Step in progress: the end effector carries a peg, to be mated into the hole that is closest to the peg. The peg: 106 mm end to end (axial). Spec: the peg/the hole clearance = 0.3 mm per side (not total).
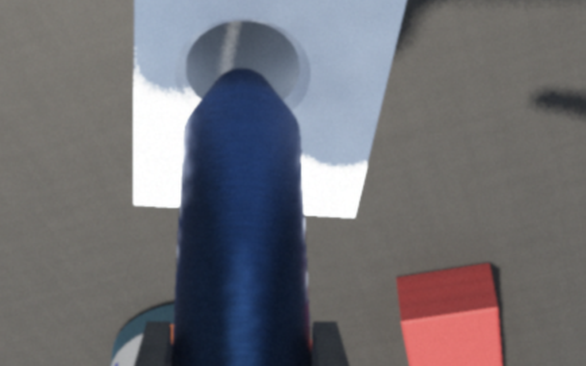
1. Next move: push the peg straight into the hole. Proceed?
Yes. It's lined up and straight, so guide it straight in.

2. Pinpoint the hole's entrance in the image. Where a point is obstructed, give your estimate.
[242, 76]

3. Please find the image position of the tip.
[241, 91]

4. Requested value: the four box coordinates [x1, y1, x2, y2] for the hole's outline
[185, 27, 300, 121]

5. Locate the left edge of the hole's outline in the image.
[185, 76]

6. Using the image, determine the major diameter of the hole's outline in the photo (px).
115 px

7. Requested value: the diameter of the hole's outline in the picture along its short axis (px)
93 px

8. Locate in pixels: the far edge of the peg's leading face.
[241, 113]

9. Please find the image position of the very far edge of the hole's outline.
[242, 121]

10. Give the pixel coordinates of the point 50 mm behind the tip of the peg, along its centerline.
[241, 293]

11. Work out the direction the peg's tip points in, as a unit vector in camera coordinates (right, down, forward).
[0.00, -0.81, 0.59]

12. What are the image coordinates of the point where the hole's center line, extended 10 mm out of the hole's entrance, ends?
[242, 110]

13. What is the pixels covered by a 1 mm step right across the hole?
5.2

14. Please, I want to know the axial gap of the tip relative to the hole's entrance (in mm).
4.3 mm

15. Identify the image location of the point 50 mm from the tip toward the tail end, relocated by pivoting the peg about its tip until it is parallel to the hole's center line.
[241, 293]

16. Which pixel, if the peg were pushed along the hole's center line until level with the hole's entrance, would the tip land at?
[241, 76]

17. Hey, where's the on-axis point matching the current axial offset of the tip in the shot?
[242, 90]
